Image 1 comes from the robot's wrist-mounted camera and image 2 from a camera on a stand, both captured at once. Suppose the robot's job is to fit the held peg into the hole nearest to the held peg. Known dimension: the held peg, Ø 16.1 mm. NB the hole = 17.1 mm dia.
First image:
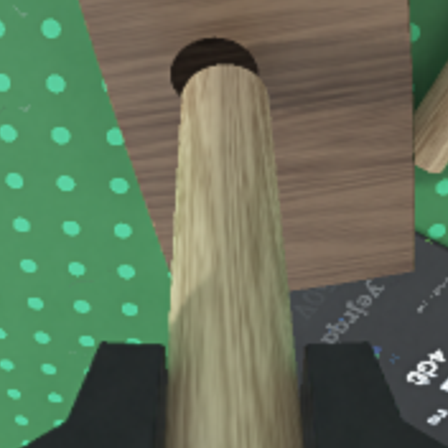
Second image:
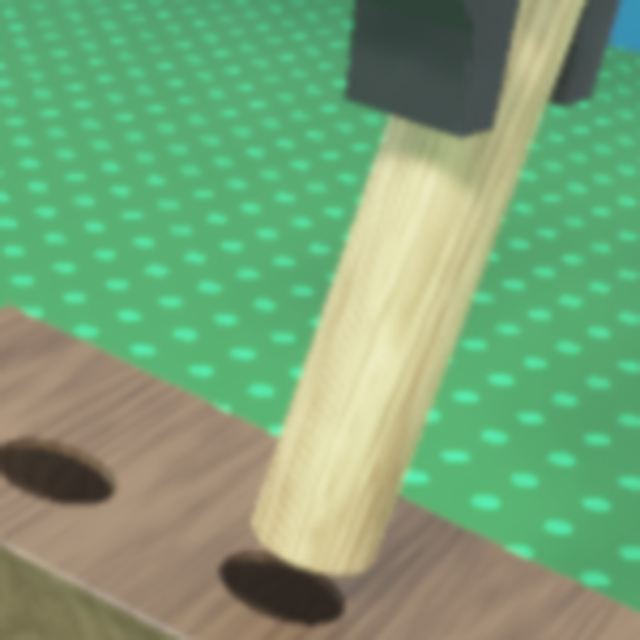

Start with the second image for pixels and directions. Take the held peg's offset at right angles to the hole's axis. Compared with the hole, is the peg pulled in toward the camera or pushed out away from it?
Pushed out

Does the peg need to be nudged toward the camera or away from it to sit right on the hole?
Toward it

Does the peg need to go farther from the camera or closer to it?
Closer to the camera, by 1.5 mm.

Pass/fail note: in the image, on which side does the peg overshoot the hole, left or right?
Right
